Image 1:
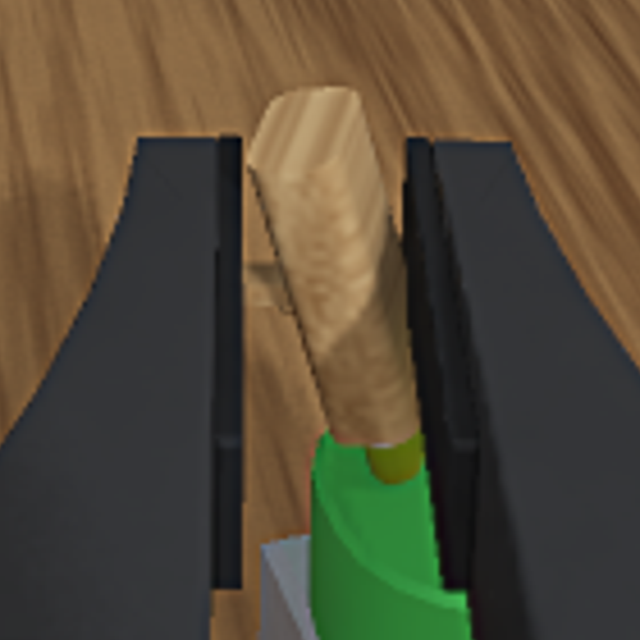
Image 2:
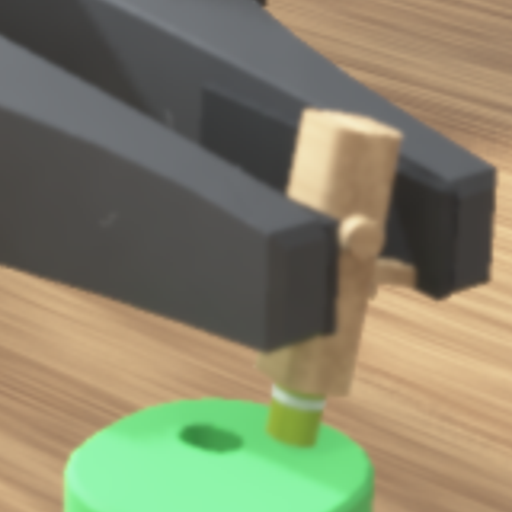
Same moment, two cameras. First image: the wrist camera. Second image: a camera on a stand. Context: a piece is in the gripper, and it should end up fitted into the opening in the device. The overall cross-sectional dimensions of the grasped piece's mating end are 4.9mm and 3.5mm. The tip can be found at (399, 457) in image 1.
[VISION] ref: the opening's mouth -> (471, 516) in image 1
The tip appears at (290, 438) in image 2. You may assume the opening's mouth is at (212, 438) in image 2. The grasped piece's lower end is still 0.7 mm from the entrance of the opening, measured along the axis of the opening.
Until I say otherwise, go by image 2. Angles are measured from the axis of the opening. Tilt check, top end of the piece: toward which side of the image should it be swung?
Left

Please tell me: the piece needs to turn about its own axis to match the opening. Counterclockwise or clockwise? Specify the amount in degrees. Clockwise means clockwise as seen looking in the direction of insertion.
33.2° counterclockwise

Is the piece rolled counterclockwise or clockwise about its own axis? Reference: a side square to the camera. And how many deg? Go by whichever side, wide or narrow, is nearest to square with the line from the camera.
27.7° counterclockwise

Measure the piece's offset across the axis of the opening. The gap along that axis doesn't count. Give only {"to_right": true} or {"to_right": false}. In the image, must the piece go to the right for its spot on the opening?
{"to_right": false}

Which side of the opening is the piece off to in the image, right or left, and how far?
Right, 6.2 mm

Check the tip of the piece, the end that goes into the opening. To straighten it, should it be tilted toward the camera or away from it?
Away from it

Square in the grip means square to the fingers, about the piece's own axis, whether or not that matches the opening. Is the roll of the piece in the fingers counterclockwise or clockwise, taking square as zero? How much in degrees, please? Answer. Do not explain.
16.0° clockwise
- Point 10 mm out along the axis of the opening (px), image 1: (480, 380)
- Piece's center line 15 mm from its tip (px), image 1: (345, 272)
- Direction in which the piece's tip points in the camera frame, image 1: [0.25, 0.88, 0.39]
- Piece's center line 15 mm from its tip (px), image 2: (326, 256)
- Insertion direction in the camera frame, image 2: [0.00, 0.94, 0.35]
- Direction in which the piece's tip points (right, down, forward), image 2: [-0.18, 0.97, 0.15]
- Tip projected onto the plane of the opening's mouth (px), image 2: (290, 446)
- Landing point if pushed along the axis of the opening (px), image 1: (399, 466)

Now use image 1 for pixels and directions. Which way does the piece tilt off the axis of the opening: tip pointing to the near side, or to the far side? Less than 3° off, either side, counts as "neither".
Far side

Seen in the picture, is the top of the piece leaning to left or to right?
left

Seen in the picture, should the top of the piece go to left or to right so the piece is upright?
right

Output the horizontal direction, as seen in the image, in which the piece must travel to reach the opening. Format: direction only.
right

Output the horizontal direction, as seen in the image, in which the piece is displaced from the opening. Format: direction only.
left
